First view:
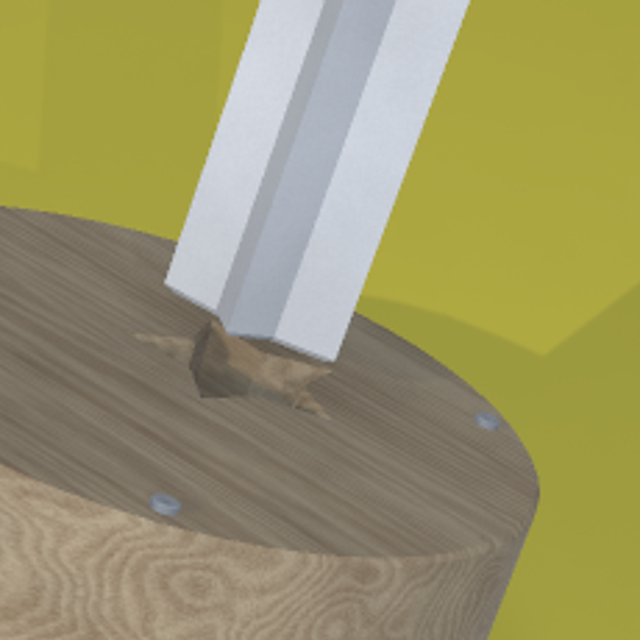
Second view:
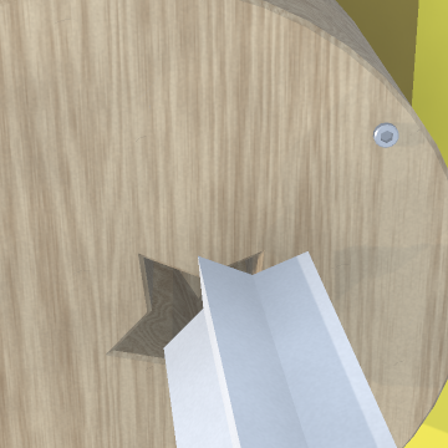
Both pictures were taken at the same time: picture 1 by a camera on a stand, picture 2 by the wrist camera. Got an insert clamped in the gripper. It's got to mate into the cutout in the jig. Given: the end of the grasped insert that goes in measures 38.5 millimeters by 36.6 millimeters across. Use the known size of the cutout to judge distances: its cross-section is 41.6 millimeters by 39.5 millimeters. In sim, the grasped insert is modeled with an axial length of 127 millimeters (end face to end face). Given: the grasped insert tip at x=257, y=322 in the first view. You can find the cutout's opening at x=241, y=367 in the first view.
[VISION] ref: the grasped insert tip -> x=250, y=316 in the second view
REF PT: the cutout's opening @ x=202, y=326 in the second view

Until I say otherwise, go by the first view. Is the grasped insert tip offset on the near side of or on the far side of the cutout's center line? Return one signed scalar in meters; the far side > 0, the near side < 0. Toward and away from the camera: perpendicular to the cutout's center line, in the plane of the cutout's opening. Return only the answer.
+0.0121
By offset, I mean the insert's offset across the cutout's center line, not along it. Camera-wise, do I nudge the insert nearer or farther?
nearer
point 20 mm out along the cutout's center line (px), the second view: x=204, y=380
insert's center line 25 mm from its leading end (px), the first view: x=298, y=207
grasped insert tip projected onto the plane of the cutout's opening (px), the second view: x=248, y=302
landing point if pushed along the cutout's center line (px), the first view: x=249, y=348
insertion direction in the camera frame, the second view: [0.00, -0.35, 0.94]
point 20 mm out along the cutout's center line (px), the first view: x=270, y=276
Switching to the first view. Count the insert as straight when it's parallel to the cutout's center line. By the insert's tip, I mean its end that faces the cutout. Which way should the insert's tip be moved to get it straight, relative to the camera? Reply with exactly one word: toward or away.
away
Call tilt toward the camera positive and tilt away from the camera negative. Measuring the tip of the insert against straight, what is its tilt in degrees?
+4.4°
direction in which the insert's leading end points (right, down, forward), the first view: [-0.36, 0.85, 0.39]
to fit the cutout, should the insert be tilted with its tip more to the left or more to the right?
right
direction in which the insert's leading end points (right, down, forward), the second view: [-0.09, -0.35, 0.93]
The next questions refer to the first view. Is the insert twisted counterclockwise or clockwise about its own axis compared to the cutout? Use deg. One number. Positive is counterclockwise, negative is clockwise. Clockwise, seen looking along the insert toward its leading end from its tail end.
-1.4
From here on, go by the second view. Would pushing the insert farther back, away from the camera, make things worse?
No
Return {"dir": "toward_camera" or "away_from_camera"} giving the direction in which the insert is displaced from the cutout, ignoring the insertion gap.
{"dir": "toward_camera"}
